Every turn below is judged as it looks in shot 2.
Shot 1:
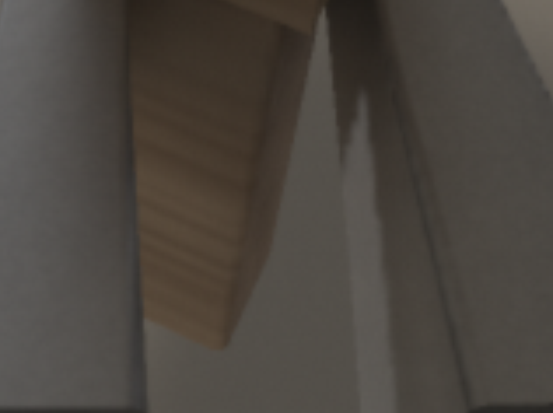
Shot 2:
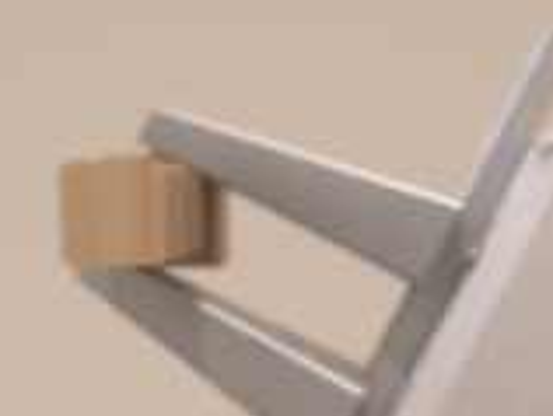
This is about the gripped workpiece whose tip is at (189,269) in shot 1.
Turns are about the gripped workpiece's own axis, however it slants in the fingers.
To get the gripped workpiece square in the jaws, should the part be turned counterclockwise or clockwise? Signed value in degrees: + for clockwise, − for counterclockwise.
27.3
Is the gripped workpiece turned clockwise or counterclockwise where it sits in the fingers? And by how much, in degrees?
counterclockwise, 27.3 degrees
